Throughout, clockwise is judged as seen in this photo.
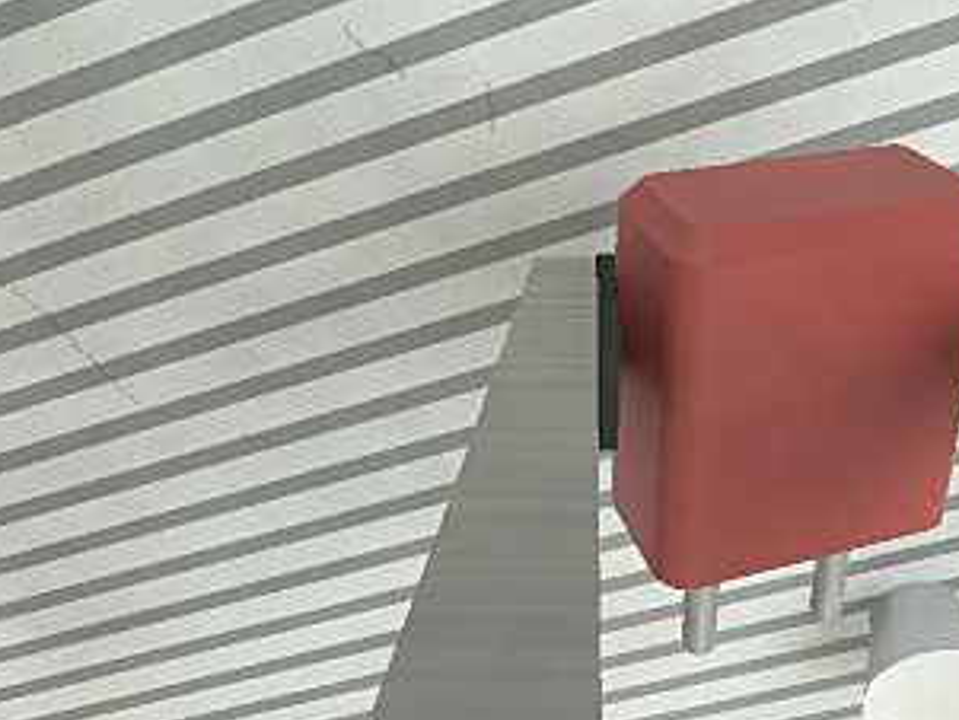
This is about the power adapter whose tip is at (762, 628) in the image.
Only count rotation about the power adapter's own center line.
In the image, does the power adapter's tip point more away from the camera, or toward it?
away
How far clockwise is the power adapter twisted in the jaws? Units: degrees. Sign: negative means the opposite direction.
-19
